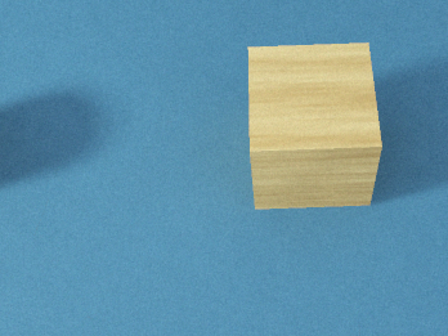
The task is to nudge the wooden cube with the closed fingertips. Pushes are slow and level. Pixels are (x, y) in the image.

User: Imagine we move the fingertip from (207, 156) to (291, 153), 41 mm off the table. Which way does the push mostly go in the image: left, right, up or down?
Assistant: right

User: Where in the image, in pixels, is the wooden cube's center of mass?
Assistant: (310, 128)

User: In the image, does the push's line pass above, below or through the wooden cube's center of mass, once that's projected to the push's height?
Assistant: Below it

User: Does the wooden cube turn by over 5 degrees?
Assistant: Yes.
